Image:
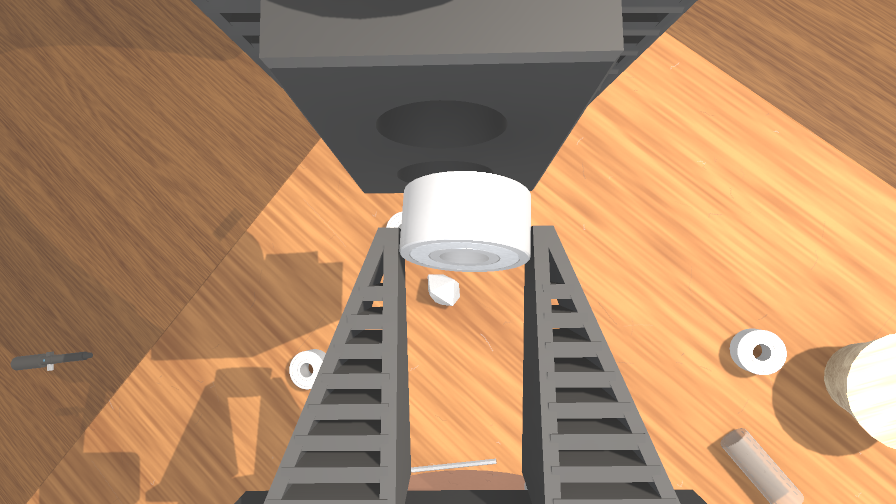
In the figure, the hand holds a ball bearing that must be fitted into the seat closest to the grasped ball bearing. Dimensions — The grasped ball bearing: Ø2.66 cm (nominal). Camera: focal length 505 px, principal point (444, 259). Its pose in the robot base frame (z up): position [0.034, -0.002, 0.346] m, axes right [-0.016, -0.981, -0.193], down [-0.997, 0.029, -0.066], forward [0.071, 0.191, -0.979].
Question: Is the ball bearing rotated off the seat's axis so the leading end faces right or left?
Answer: Right

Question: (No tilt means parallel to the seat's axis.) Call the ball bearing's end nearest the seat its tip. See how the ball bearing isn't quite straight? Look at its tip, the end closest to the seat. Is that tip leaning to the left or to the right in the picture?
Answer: Right

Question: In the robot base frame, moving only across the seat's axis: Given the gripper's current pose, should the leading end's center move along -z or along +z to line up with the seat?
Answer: +z

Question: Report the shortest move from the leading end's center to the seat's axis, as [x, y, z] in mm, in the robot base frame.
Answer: [0.2, 4.3, 4.9]

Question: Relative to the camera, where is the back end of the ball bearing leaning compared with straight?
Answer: Toward the camera

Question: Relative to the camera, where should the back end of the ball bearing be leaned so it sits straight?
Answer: Away from the camera

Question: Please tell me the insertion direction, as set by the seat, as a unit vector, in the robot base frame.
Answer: [1.00, 0.00, -0.03]

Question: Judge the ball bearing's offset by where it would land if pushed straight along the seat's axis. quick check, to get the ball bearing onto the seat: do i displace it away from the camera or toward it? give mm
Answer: toward the camera, 4.1 mm

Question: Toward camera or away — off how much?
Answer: 4.1 mm away from the camera.

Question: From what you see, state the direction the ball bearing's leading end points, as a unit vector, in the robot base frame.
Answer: [0.98, -0.03, -0.18]

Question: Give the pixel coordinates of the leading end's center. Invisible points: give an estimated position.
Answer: (467, 197)

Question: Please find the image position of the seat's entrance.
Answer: (441, 127)

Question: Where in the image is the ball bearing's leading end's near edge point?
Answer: (468, 171)

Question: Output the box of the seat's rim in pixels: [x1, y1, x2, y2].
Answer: [375, 100, 507, 148]

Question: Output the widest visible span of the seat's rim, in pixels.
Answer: 132

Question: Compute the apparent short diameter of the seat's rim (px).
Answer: 48

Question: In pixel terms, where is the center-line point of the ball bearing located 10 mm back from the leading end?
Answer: (464, 243)

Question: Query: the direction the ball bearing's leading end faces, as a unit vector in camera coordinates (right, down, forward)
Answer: [0.05, -0.97, 0.24]

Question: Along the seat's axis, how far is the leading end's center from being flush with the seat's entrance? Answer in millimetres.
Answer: 13.7 mm

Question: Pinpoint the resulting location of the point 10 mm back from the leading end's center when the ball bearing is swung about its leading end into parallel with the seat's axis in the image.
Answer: (467, 244)

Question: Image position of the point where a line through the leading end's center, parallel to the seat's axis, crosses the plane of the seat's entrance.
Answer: (466, 134)

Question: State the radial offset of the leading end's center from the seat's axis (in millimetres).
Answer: 6.6
